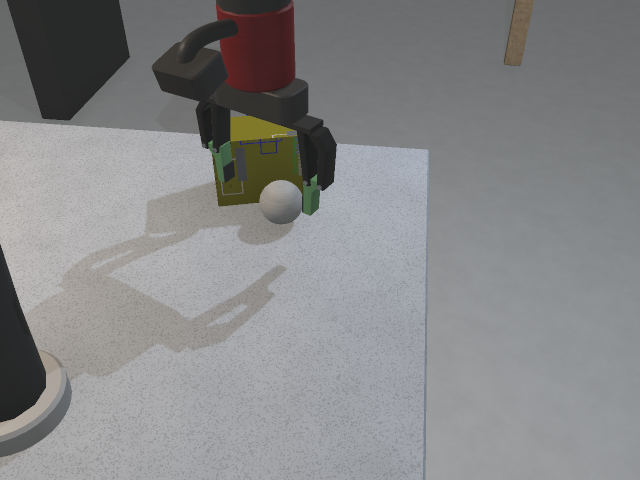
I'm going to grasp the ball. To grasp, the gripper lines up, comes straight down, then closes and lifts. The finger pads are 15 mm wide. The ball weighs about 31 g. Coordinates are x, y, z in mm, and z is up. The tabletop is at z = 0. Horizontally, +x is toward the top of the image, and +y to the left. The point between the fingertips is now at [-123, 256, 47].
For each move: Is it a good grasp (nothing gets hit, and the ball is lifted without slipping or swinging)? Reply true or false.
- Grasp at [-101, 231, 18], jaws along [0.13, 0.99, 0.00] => true
